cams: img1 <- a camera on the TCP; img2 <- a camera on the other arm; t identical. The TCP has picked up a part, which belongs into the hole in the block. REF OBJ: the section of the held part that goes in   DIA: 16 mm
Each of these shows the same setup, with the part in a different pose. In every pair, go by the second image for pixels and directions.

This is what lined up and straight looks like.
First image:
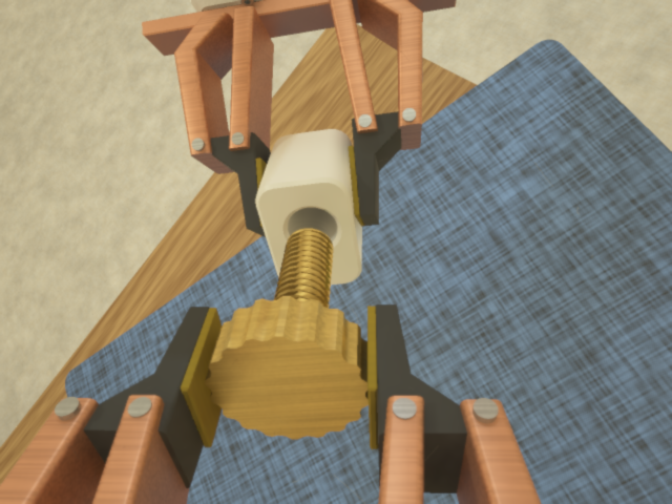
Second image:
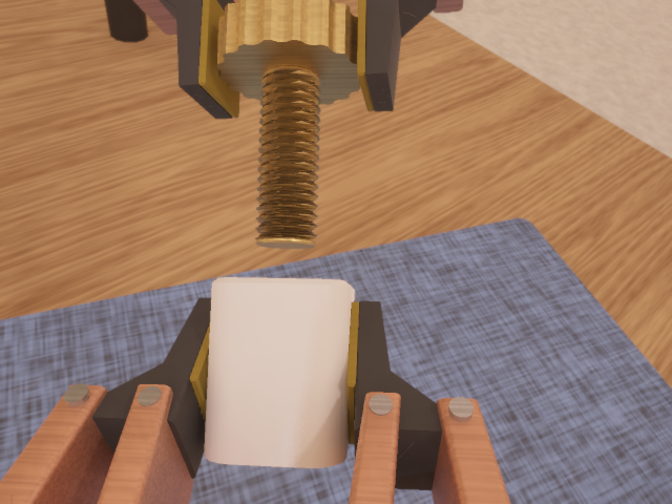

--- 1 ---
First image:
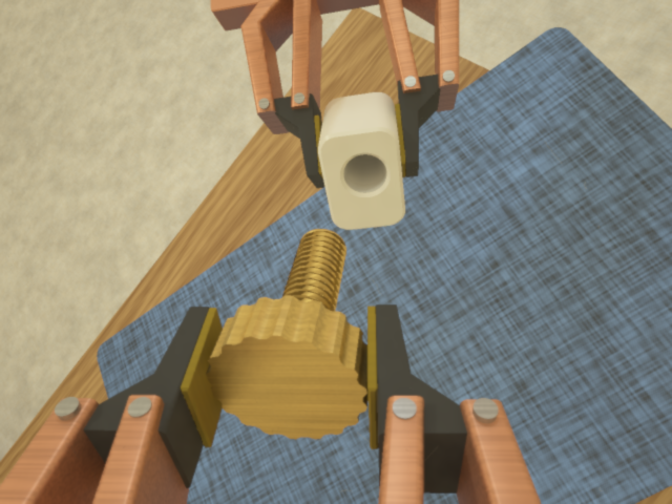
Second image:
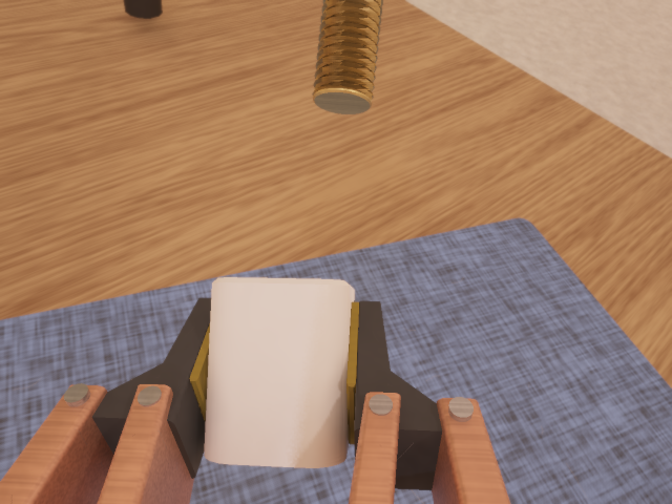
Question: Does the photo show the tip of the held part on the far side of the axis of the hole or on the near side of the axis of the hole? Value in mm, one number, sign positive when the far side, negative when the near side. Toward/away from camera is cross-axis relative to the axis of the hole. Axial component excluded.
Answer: -2.5
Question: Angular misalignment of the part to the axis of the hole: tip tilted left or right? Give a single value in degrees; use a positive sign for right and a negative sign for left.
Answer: -5

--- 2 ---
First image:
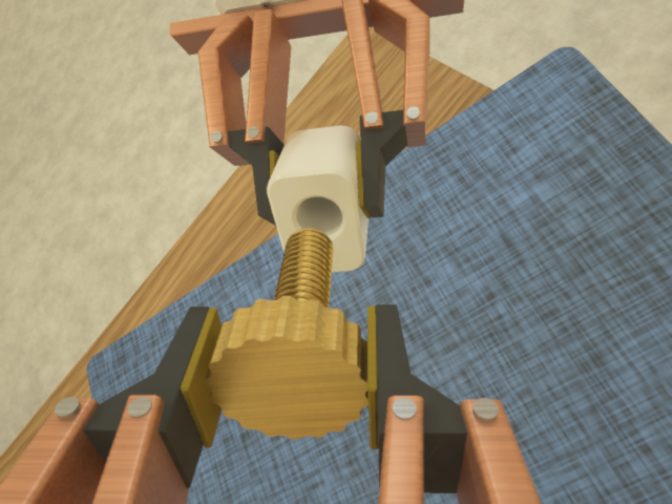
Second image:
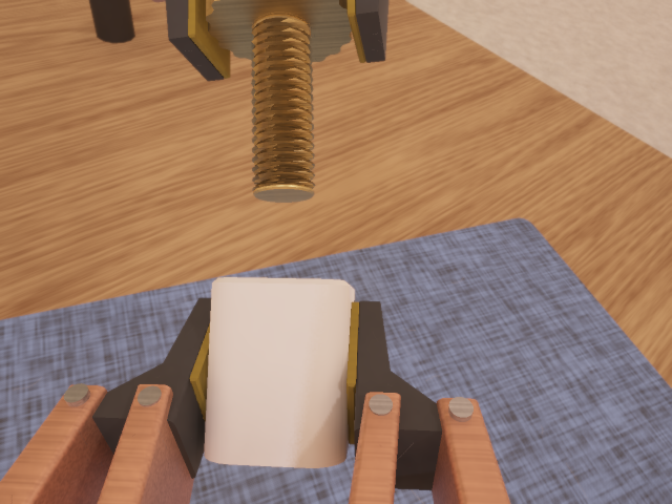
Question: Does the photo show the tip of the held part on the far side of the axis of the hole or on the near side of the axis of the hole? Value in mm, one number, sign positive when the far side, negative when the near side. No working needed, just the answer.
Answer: -2.9
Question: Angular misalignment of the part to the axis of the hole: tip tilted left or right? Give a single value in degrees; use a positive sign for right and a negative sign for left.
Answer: 3

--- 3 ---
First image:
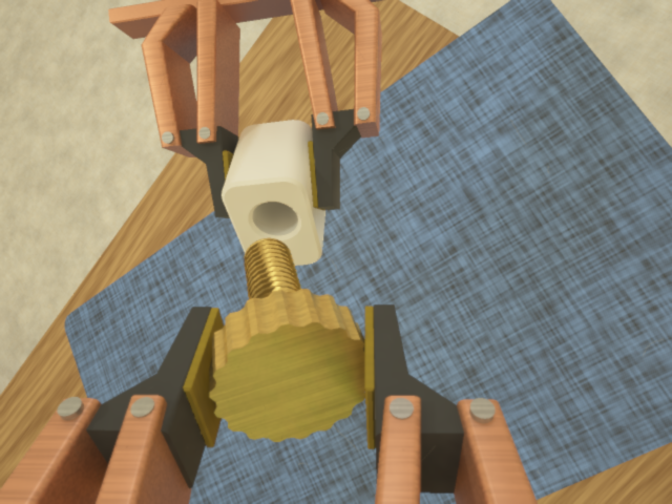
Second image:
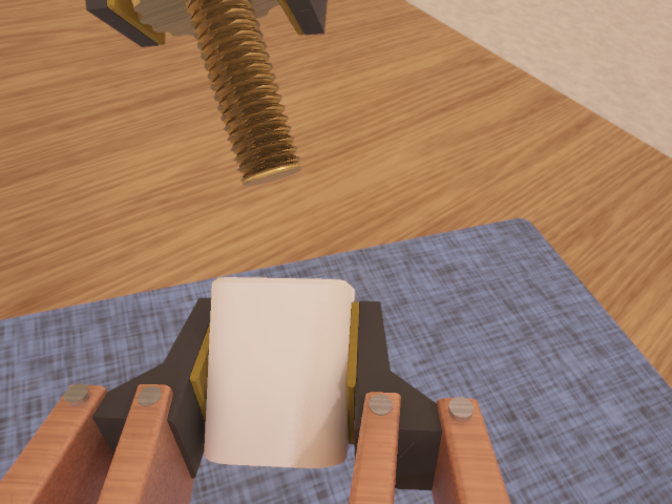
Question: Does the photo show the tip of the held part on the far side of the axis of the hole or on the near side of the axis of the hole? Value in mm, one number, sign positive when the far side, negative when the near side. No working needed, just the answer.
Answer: -5.9
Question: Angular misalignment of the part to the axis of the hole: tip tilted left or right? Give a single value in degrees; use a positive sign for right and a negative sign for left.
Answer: 19

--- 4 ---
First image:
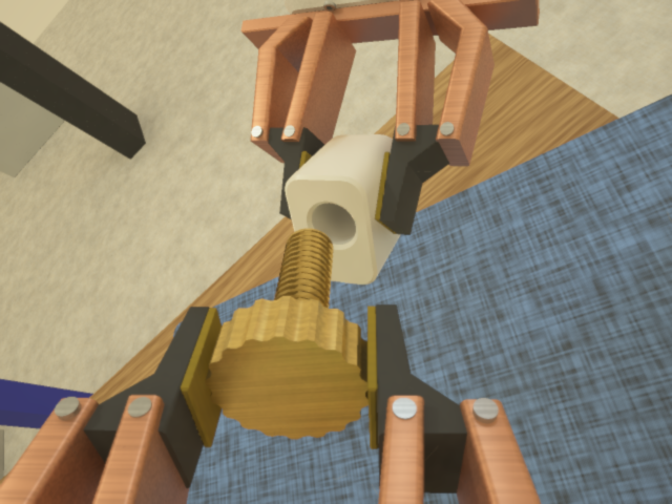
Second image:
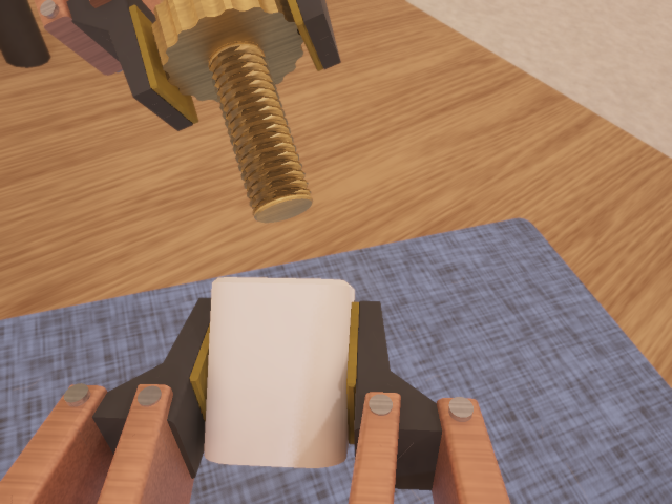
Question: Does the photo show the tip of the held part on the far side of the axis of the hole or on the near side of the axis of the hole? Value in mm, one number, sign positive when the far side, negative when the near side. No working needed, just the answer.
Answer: -2.4
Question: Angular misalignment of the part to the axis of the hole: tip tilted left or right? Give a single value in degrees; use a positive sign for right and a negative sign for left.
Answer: 19
